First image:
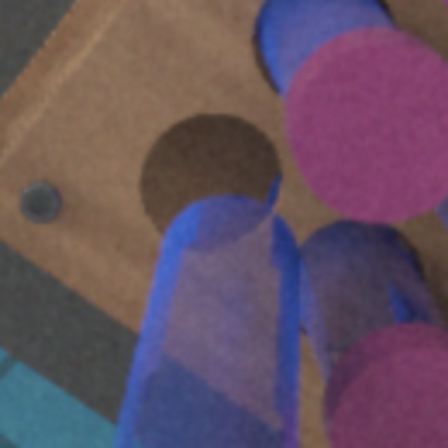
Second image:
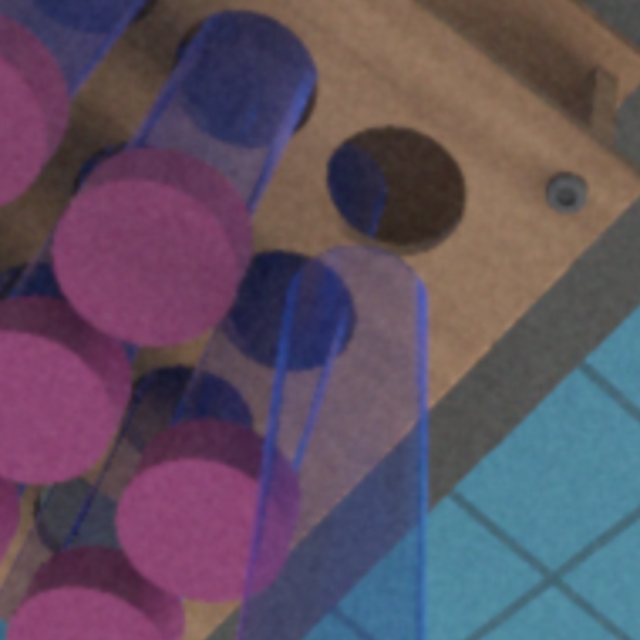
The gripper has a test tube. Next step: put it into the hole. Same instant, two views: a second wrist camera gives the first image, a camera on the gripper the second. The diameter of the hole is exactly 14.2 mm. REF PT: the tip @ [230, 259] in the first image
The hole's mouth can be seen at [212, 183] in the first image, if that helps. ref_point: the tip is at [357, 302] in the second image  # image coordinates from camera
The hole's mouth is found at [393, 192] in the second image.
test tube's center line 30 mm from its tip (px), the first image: [213, 396]
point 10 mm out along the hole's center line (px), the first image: [220, 213]
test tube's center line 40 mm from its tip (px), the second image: [334, 598]
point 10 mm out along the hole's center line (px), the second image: [378, 240]
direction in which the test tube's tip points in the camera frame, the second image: [0.00, -0.44, 0.90]
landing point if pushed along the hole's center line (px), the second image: [394, 188]
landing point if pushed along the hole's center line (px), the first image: [212, 188]
